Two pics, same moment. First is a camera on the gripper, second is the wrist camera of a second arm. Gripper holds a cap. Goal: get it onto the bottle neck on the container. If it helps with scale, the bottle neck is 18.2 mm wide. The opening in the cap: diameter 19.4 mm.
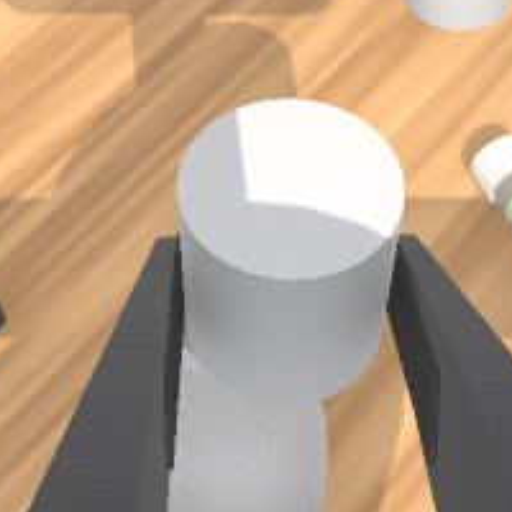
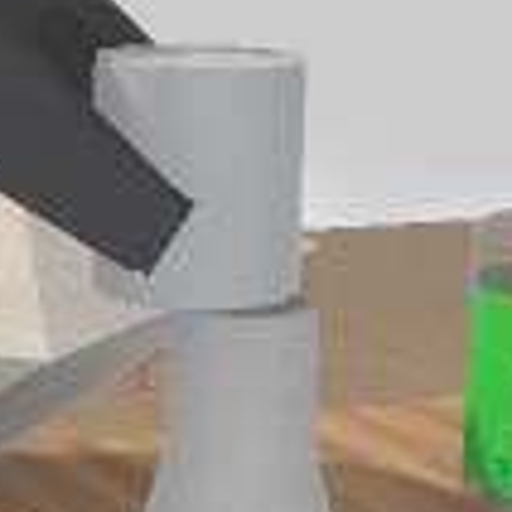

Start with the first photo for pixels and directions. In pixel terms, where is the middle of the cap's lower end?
(284, 319)

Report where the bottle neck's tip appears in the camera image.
(224, 308)

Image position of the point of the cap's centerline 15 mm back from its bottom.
(287, 250)

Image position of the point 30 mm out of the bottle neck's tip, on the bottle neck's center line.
(211, 164)

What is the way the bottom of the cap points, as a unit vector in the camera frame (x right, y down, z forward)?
[-0.01, 0.58, 0.81]

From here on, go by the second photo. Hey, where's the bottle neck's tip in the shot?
(244, 299)

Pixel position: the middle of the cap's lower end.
(195, 286)

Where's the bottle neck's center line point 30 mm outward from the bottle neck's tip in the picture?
(250, 51)

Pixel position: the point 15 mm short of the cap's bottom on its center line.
(198, 160)

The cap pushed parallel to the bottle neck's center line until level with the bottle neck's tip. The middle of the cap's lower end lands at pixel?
(194, 308)

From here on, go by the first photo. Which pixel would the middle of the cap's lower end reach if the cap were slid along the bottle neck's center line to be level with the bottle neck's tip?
(284, 329)

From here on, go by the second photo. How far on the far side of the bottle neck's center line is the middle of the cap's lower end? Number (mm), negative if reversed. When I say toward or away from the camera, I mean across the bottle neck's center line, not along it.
-5.7

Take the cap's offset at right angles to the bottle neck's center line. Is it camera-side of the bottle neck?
Yes.

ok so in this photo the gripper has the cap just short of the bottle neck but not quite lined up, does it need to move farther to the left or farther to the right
farther to the right

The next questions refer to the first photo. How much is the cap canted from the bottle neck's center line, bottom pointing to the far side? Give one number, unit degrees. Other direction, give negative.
-1

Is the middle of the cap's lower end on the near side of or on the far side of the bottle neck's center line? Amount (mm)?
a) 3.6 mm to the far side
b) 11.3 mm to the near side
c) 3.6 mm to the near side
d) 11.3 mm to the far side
c

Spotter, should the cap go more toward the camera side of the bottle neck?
No
